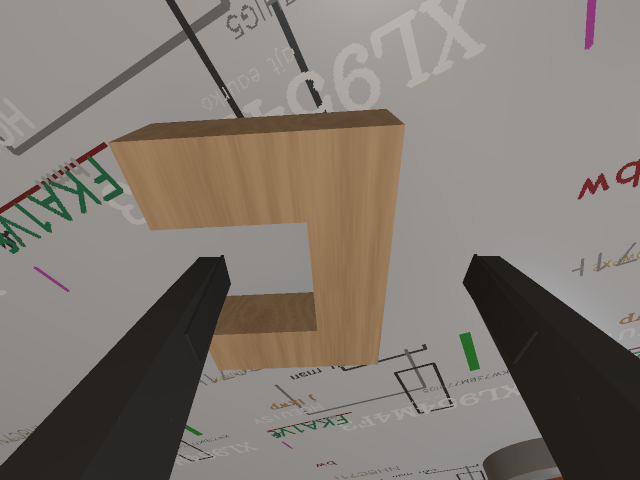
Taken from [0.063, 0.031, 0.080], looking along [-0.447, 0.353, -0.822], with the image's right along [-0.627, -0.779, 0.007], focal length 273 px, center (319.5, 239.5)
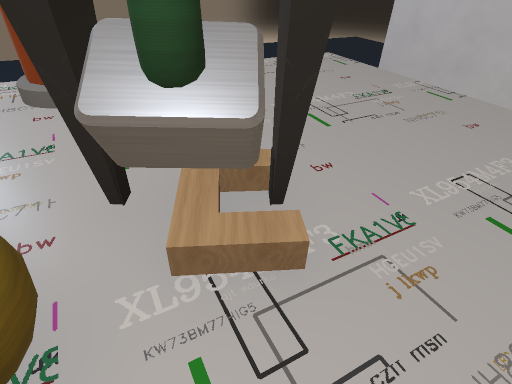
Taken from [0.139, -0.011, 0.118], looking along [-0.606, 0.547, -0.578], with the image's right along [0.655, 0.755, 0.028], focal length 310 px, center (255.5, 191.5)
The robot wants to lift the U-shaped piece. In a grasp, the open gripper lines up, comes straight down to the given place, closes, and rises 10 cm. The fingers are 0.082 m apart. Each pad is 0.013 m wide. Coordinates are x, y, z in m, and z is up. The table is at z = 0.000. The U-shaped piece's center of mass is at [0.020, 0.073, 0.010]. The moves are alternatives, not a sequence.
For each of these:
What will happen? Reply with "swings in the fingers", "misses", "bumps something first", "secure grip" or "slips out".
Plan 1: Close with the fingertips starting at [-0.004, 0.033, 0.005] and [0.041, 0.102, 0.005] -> secure grip
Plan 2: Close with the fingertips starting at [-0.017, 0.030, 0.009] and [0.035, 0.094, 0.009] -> secure grip
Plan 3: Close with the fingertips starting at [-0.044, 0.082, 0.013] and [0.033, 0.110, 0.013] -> secure grip
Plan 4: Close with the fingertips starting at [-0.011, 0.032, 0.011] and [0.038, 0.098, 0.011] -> secure grip
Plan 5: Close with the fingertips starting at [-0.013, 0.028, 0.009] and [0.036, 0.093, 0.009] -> secure grip
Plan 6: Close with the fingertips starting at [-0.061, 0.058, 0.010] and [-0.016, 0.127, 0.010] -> misses
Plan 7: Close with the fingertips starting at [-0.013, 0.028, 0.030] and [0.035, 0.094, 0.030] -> misses
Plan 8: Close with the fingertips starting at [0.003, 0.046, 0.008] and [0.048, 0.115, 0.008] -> secure grip
